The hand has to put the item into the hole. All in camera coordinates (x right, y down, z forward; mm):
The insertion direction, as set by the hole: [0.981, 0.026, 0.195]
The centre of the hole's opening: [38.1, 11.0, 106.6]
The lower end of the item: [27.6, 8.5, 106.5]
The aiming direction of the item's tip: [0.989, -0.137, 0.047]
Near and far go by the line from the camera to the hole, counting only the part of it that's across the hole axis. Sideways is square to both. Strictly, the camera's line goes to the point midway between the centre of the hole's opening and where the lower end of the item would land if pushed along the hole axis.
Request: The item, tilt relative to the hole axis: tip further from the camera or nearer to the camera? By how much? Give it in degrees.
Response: 9° nearer
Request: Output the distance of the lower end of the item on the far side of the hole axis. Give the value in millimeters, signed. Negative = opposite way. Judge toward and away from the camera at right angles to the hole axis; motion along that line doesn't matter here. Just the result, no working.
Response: +1.8
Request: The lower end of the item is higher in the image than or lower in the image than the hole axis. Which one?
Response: Higher
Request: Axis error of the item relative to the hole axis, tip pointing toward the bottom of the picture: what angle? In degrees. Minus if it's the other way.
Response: -9
